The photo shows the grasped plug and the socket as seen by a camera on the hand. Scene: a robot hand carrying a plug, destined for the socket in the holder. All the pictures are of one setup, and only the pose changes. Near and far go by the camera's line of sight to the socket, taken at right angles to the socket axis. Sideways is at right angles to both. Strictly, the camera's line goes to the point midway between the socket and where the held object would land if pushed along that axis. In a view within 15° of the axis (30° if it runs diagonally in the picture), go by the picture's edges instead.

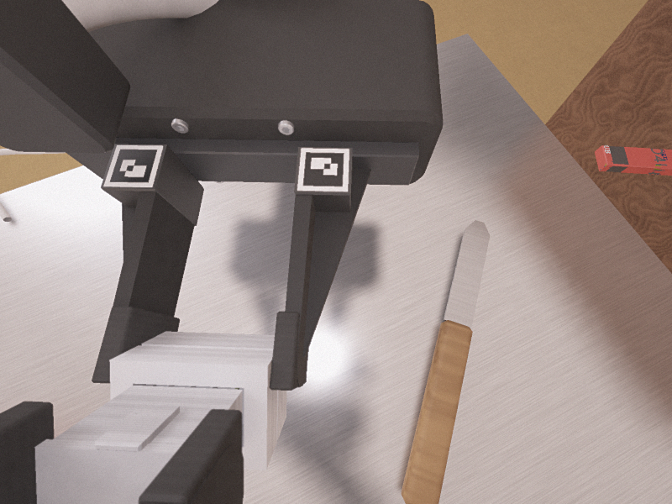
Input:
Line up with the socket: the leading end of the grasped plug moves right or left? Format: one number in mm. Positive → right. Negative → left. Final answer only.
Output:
0.0
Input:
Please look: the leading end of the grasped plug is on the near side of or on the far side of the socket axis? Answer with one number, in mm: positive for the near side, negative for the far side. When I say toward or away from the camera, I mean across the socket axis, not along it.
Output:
0.0
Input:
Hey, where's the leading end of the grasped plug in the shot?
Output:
(188, 415)
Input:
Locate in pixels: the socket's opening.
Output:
(188, 415)
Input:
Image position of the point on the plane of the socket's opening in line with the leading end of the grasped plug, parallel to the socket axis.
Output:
(188, 415)

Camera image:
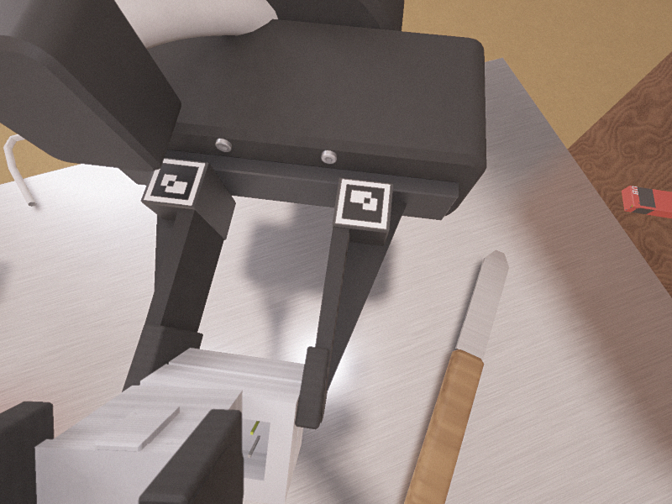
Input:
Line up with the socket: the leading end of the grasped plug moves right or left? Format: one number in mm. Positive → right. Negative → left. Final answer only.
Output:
8.9
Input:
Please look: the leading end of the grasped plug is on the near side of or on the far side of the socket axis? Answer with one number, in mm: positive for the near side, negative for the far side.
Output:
1.9
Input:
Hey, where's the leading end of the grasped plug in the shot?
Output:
(188, 415)
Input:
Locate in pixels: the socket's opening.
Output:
(212, 443)
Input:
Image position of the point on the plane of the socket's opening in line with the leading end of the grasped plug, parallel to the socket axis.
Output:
(188, 414)

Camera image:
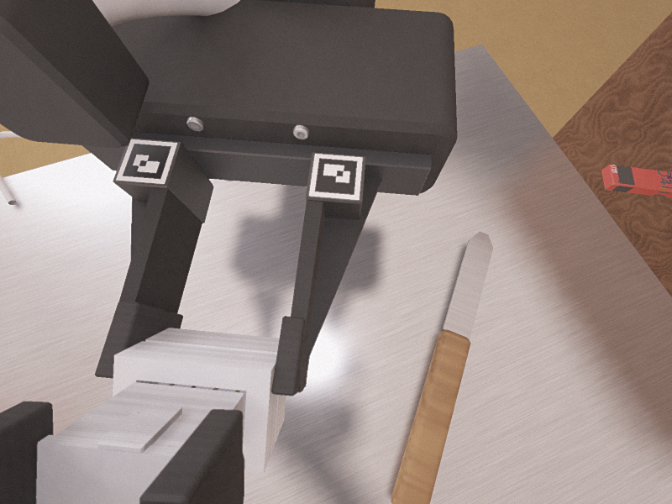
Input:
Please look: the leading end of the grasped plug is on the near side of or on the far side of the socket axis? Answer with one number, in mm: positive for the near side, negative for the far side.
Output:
0.1
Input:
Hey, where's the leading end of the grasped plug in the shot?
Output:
(188, 415)
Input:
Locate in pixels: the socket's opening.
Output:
(189, 414)
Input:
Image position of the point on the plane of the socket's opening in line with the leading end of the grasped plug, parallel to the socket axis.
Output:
(189, 414)

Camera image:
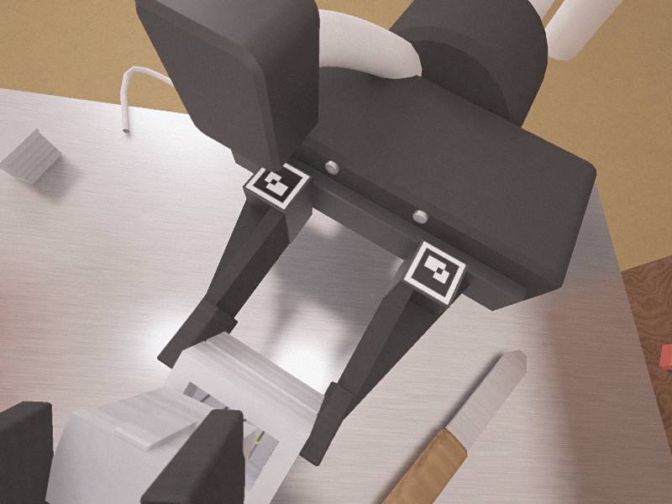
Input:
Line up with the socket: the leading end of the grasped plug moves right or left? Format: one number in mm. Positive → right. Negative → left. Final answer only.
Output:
3.3
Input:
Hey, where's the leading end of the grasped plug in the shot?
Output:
(200, 436)
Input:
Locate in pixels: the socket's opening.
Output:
(219, 435)
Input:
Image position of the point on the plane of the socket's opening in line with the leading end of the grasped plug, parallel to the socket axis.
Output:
(209, 427)
